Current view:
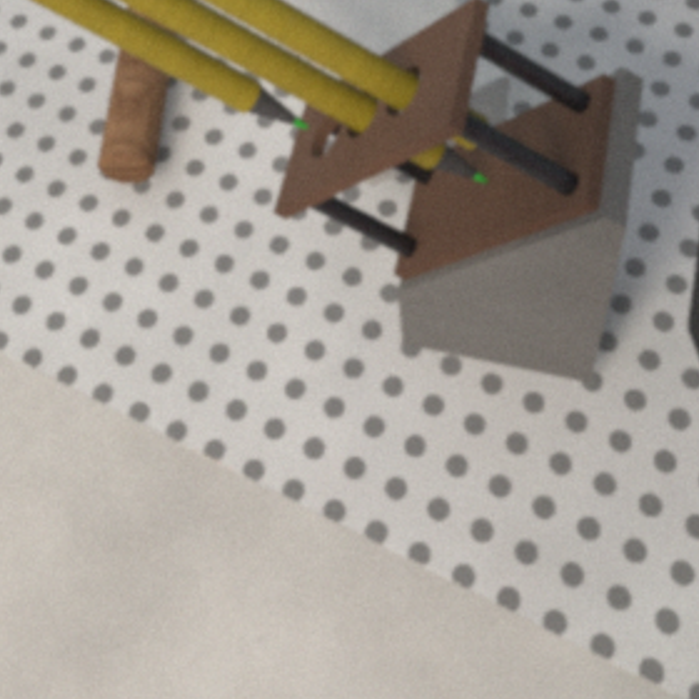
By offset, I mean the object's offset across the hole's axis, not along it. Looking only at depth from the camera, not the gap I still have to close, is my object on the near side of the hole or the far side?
It's on the near side.

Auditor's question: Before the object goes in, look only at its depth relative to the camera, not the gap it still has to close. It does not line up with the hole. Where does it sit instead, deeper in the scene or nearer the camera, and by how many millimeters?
Nearer the camera, 5 mm

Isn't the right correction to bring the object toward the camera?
No
